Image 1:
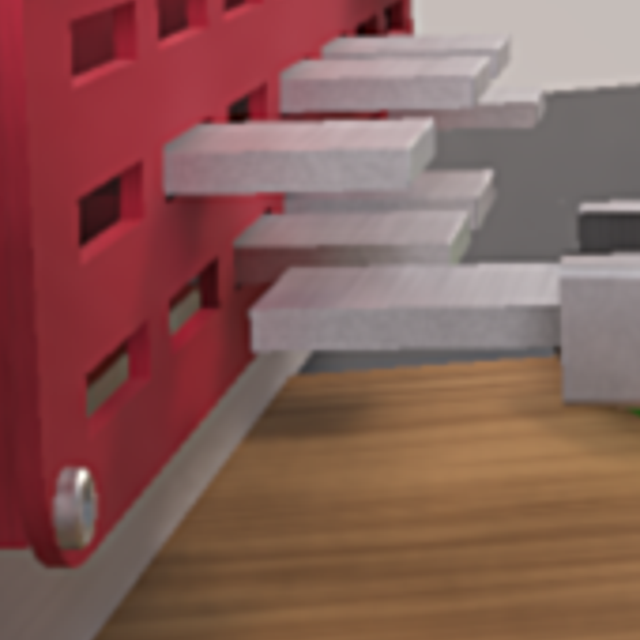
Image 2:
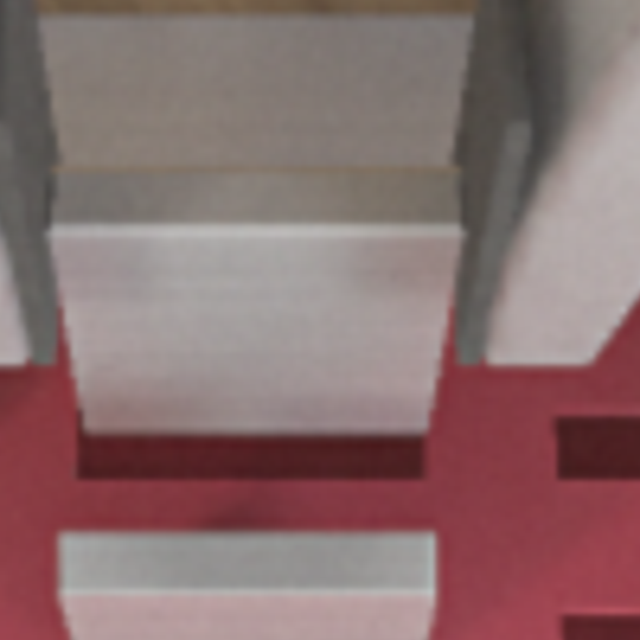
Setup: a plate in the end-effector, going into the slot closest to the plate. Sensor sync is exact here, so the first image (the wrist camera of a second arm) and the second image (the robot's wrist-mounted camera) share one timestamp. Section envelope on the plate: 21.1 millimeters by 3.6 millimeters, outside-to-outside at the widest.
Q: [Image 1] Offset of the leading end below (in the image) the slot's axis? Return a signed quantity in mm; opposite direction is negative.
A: 0.5
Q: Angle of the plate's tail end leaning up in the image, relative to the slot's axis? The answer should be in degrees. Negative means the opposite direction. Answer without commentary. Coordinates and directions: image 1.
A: 0
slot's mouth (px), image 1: (195, 304)
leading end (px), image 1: (270, 307)
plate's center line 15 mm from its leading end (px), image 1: (434, 305)
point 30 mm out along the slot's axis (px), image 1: (524, 298)
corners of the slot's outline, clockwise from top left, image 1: (169, 299), (217, 255), (219, 308), (171, 357)
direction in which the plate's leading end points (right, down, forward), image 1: [-1.00, 0.03, 0.08]
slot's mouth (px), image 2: (250, 443)
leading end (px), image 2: (255, 405)
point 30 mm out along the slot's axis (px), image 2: (247, 286)
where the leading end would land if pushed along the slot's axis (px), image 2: (256, 437)
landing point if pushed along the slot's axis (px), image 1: (195, 309)
